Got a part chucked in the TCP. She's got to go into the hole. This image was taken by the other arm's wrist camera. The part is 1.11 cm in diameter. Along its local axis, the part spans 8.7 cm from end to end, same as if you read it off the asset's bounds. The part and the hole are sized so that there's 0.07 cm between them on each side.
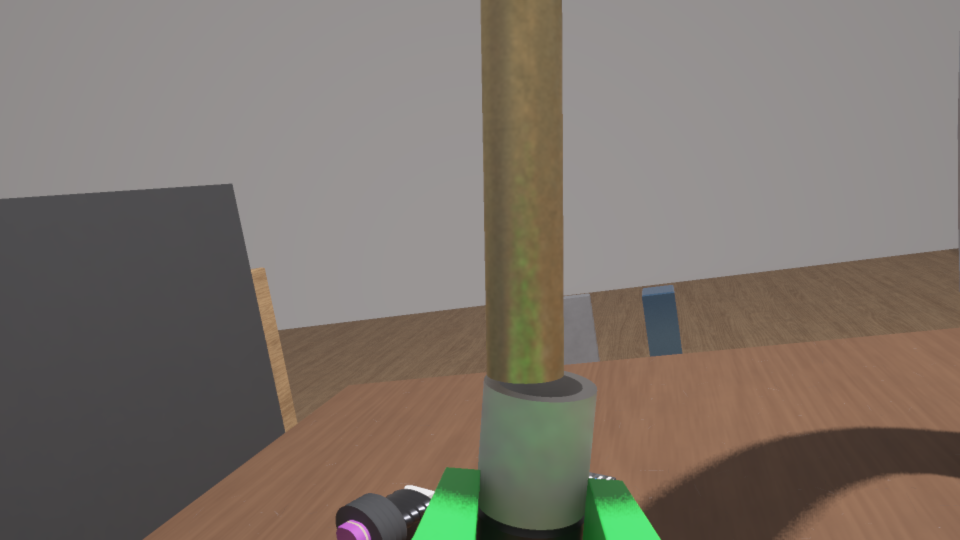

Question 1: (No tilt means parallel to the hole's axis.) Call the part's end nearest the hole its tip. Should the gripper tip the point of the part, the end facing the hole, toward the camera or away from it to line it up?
Away from it
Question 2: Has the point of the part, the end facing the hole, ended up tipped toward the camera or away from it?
Toward the camera
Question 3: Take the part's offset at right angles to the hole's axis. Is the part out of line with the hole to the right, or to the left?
left
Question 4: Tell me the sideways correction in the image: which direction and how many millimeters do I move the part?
Right, 2.3 mm
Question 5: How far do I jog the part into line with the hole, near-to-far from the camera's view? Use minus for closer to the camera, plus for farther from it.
+2.3 mm
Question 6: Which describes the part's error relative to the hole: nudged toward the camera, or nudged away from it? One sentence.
It's nudged toward the camera.
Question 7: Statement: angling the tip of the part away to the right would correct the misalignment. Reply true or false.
false
